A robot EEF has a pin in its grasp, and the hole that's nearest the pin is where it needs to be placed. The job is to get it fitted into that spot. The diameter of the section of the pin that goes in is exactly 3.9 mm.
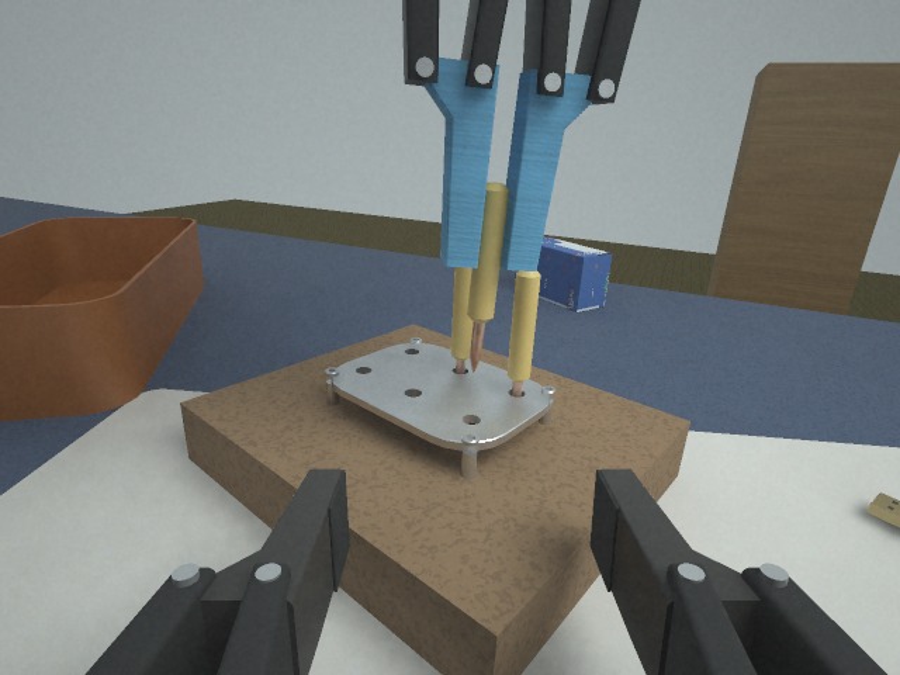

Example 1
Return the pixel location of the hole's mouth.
(471,419)
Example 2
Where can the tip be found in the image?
(473,372)
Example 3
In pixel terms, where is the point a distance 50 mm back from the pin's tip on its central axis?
(491,223)
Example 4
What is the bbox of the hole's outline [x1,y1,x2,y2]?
[461, 414, 480, 424]
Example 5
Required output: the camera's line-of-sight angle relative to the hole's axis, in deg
60.0°
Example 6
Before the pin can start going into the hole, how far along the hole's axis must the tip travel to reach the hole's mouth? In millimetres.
17.7 mm
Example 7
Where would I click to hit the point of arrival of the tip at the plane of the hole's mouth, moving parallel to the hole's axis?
(470,418)
